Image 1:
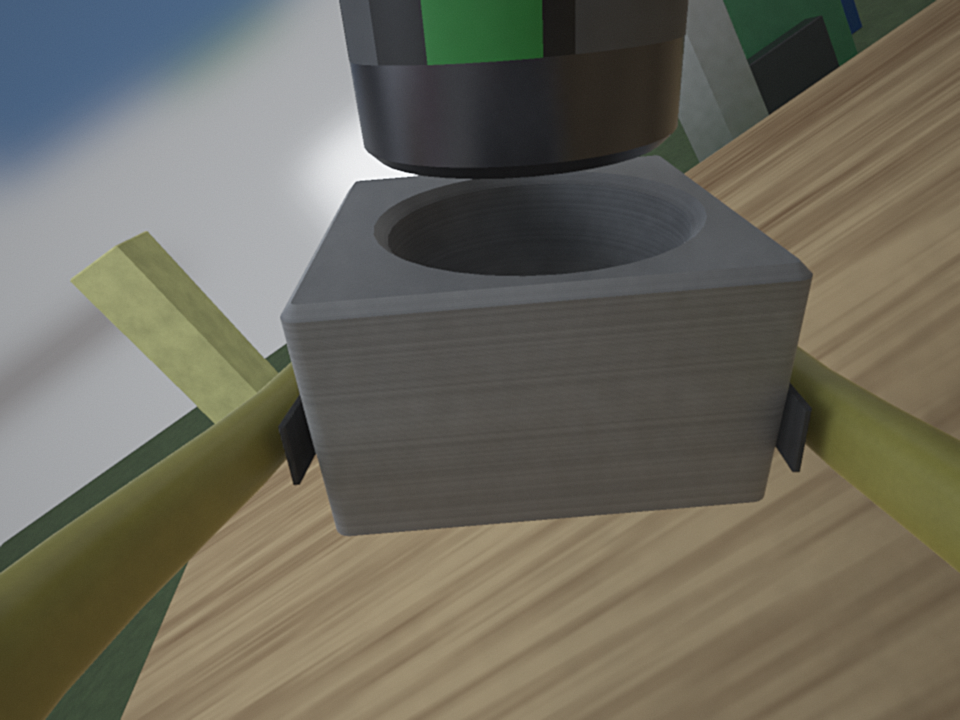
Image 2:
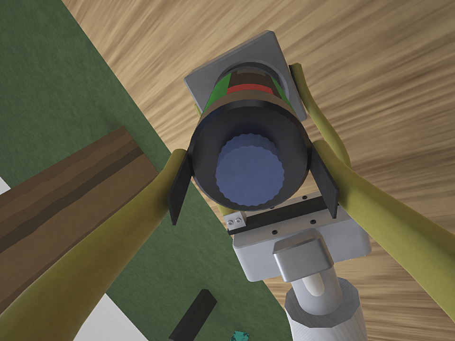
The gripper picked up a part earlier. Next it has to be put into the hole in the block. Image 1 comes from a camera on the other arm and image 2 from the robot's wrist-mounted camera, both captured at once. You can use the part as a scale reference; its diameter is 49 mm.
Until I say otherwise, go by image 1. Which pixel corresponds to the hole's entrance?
(535, 212)
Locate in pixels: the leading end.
(517, 142)
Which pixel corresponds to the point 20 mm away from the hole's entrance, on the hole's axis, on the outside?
(532, 83)
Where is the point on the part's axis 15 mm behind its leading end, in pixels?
(513, 37)
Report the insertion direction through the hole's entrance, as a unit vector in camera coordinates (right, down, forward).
[0.07, 0.86, 0.51]
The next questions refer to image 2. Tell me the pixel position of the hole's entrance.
(250, 99)
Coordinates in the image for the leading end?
(246, 103)
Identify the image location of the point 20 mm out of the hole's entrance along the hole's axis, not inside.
(251, 107)
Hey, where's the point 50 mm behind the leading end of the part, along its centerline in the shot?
(247, 127)
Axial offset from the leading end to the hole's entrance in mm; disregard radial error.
11.3 mm
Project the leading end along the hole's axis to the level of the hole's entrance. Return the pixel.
(246, 99)
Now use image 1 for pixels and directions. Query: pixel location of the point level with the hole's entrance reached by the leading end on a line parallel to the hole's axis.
(520, 211)
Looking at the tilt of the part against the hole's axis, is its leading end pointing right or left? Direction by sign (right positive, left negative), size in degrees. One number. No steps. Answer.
0
